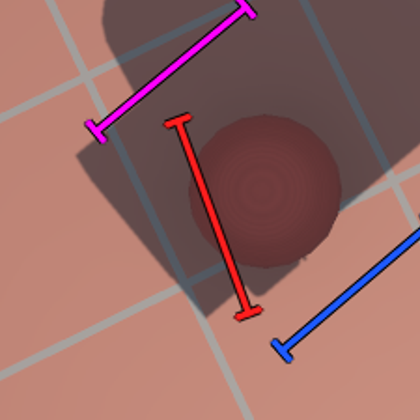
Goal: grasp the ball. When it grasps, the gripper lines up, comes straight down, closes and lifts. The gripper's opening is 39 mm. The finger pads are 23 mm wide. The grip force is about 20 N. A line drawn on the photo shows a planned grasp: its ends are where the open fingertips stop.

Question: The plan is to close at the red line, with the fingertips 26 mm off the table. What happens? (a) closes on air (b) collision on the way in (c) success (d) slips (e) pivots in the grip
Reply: d
